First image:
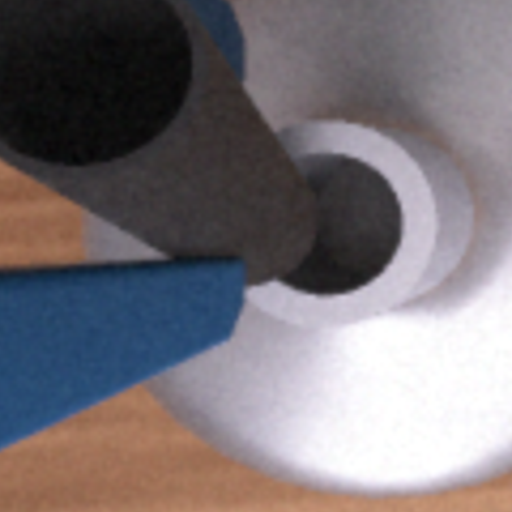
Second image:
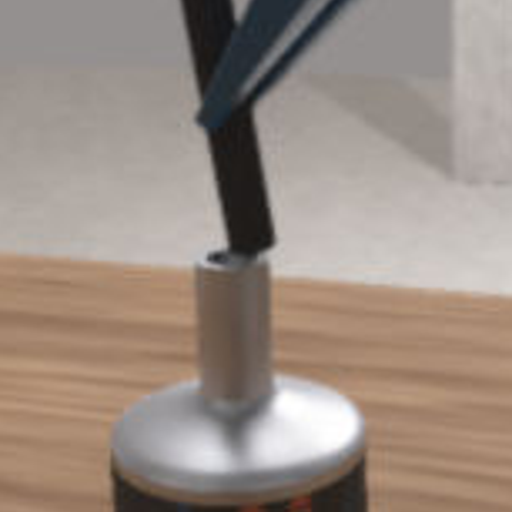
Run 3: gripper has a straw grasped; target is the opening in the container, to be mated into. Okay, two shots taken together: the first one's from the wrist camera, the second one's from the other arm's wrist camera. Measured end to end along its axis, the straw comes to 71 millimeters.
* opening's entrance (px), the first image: (326,224)
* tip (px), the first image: (245,220)
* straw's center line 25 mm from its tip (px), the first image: (205,182)
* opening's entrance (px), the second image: (231,257)
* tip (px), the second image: (252,245)
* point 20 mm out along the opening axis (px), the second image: (228,170)
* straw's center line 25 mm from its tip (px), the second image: (232,139)
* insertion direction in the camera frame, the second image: [0.02, 0.97, 0.23]
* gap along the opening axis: 3 mm
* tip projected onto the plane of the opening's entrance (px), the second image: (253,260)
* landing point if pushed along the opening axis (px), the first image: (253,219)
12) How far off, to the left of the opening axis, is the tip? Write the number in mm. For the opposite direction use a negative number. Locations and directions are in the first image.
6
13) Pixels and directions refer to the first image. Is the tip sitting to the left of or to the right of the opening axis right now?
left
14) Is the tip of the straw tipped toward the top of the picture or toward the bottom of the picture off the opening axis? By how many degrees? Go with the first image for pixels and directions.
7° down
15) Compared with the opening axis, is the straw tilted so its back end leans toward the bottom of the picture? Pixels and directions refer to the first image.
no
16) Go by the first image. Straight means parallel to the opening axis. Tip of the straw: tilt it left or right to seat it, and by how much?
Right by 5°
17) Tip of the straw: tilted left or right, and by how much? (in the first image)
Left by 5°
